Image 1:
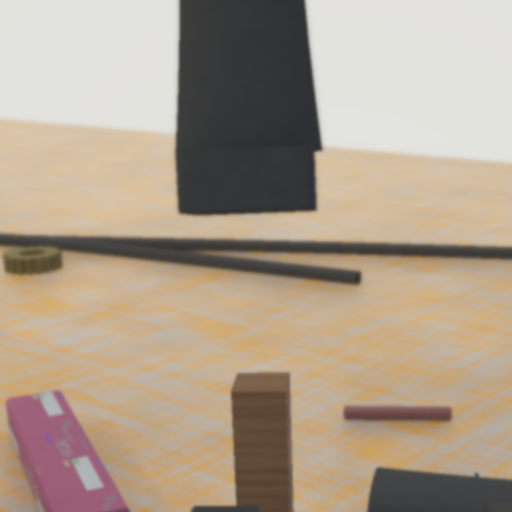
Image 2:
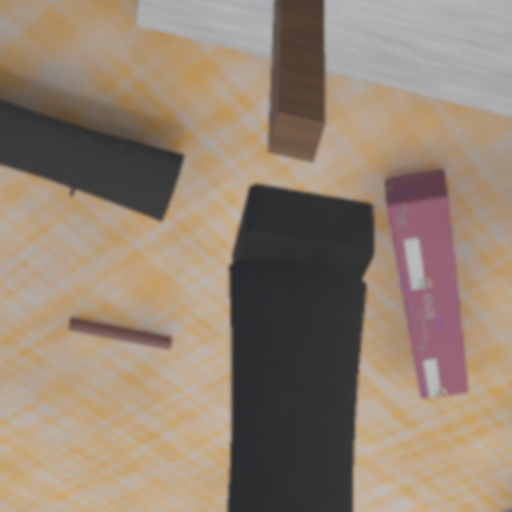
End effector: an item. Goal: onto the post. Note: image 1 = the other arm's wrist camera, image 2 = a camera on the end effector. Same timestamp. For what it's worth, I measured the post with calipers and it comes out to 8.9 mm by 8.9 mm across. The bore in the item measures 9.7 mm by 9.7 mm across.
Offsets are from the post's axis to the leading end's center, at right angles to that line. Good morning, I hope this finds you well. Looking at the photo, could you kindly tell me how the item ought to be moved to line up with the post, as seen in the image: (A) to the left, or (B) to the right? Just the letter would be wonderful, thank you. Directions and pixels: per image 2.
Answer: A
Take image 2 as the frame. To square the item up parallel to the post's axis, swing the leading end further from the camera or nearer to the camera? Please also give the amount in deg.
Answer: further, 12 degrees
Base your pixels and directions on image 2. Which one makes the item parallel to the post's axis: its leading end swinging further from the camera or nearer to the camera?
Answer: further
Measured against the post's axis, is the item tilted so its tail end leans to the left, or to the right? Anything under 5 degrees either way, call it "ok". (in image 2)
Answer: ok
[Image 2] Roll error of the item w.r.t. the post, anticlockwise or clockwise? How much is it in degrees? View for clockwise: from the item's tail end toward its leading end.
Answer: anticlockwise, 2 degrees
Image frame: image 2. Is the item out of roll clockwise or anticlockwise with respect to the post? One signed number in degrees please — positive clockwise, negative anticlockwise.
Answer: -2
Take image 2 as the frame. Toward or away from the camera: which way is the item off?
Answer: Toward the camera
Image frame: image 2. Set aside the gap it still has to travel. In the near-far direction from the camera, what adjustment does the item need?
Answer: Move it farther from the camera.
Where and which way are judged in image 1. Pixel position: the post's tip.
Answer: (261, 381)
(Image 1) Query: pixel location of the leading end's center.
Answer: (251, 212)
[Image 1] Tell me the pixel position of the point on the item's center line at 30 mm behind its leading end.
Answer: (242, 12)
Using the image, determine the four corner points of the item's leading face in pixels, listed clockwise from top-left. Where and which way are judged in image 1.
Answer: (176, 214), (315, 208), (317, 211), (195, 216)
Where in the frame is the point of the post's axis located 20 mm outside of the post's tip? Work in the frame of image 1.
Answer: (256, 263)
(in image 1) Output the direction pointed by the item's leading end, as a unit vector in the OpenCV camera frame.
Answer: [0.04, 1.00, 0.09]
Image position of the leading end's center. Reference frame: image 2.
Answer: (300, 230)
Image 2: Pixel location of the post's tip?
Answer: (296, 138)
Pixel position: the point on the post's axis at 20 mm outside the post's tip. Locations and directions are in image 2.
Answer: (295, 211)
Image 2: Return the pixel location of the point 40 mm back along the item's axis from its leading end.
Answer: (293, 457)
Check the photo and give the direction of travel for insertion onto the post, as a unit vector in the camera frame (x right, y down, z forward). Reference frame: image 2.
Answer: [0.00, -0.83, 0.56]
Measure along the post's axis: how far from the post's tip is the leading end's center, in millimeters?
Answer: 28.9 mm
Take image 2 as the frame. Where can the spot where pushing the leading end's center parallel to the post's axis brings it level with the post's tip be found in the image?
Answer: (301, 121)
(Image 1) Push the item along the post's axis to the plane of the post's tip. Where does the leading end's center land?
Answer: (258, 389)
